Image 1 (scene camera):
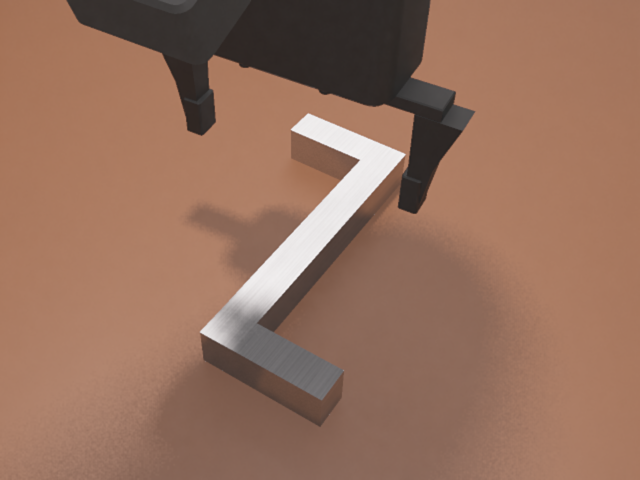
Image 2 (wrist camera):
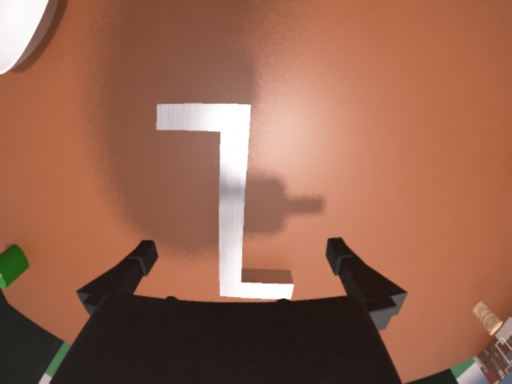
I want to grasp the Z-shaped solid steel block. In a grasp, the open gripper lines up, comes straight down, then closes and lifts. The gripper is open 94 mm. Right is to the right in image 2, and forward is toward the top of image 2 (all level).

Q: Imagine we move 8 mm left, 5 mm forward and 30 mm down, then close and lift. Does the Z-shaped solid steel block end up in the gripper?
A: No.

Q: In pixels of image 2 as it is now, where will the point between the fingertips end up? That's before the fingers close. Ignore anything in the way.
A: [229, 218]
